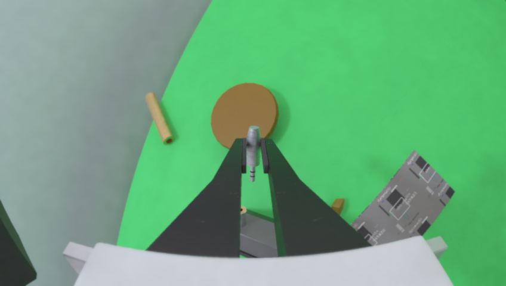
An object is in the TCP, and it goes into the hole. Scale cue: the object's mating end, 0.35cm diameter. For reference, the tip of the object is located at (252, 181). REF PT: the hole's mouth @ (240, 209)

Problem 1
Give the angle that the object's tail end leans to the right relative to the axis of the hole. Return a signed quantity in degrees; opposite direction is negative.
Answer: 0

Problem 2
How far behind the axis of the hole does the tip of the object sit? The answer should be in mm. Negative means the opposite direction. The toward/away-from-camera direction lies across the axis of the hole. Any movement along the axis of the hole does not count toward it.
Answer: -5.3

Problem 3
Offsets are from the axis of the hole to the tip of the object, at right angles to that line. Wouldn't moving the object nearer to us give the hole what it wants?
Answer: No

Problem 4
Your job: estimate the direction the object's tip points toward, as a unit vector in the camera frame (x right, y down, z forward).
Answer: [-0.03, 0.91, 0.42]

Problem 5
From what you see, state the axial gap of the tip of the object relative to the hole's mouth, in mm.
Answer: 31.4

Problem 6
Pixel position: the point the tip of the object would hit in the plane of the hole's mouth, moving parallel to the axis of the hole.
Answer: (251, 214)
